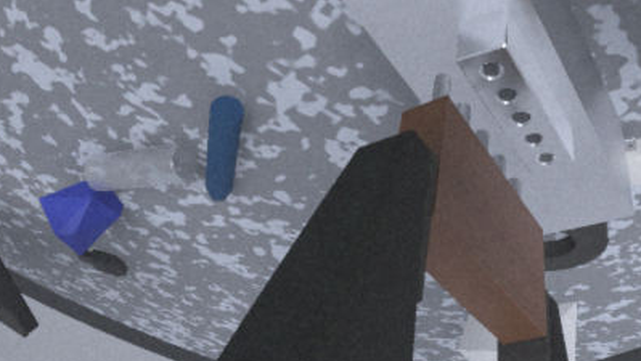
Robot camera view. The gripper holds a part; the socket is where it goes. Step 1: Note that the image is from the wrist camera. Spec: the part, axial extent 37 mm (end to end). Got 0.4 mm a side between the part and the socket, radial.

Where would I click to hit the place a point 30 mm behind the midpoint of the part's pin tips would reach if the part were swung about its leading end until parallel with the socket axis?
(475,268)
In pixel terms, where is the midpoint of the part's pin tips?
(481,135)
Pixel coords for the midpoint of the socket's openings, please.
(521,119)
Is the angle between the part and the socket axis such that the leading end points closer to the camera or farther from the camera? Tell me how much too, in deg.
farther, 8°
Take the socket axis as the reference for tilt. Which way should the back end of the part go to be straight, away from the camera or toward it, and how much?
Away from the camera, 8 degrees.
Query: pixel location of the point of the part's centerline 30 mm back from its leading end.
(475,256)
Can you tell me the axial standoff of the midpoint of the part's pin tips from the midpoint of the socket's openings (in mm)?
7.1 mm
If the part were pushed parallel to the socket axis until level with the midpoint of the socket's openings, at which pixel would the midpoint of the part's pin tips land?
(482,108)
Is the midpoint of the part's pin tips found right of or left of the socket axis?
left
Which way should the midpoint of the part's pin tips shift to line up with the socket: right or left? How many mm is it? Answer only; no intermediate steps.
right, 8.4 mm
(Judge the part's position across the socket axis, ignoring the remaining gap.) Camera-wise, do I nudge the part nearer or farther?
farther
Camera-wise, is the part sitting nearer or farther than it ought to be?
nearer
